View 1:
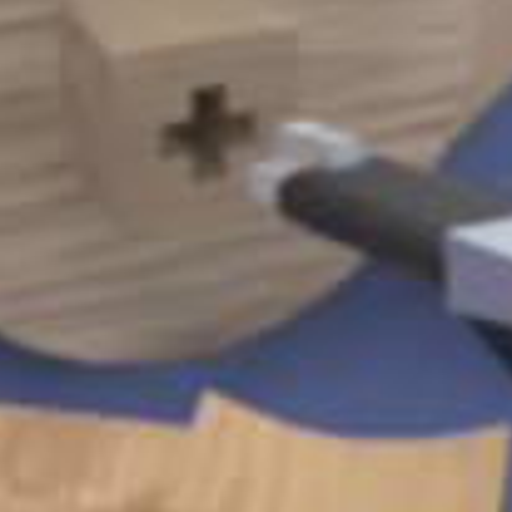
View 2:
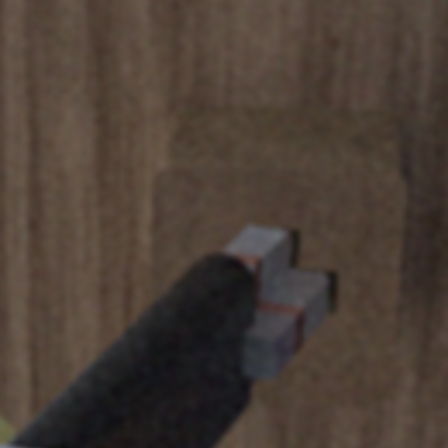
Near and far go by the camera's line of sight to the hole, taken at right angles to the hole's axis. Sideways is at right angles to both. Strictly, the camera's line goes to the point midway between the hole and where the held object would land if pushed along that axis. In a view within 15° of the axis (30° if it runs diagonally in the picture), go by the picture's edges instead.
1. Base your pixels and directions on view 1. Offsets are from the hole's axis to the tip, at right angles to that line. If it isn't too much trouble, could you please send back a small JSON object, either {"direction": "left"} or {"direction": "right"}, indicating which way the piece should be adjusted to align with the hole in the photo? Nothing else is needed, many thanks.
{"direction": "left"}

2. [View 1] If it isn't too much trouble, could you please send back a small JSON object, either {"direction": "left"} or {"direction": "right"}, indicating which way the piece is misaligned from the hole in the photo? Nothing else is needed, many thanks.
{"direction": "right"}

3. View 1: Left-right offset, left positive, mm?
-4 mm

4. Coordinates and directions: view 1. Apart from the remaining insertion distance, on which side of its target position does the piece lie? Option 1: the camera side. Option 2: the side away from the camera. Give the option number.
2

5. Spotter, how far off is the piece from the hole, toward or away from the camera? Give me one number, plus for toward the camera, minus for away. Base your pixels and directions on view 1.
-4 mm

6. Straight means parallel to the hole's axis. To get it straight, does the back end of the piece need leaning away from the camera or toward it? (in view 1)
Away from the camera

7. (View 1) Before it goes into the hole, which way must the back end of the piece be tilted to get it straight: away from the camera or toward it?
The back end must be tilted 13° away from the camera.
